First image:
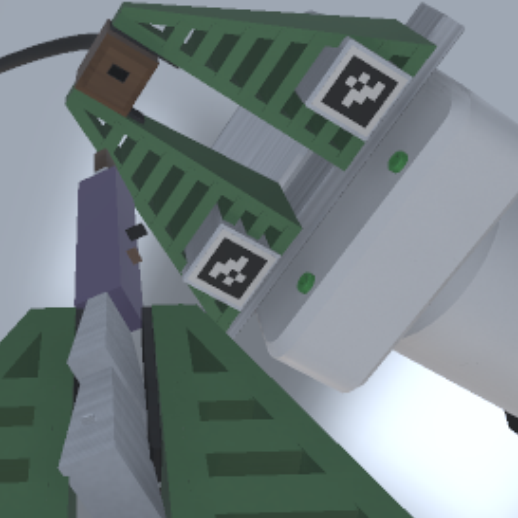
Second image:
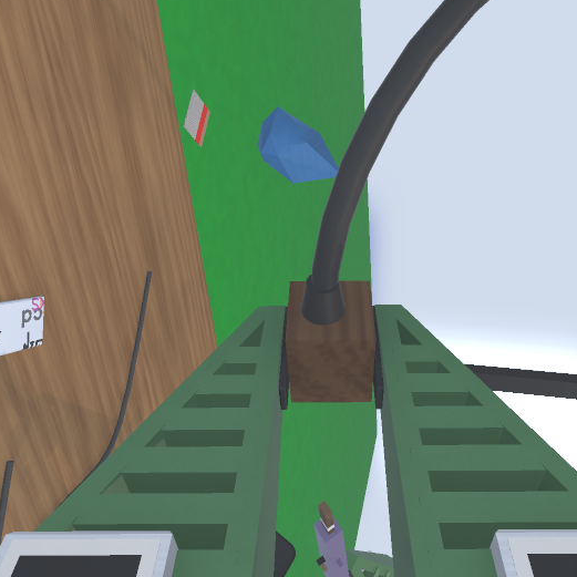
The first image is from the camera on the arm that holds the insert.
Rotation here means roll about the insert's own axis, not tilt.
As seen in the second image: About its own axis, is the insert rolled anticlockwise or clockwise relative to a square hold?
Clockwise
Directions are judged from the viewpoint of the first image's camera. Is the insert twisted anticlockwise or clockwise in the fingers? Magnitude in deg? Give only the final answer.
25° anticlockwise
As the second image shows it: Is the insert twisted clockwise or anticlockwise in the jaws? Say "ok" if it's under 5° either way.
Clockwise
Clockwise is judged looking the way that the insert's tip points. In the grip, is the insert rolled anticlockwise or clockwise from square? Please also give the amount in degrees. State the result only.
25° anticlockwise
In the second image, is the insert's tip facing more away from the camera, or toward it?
Toward
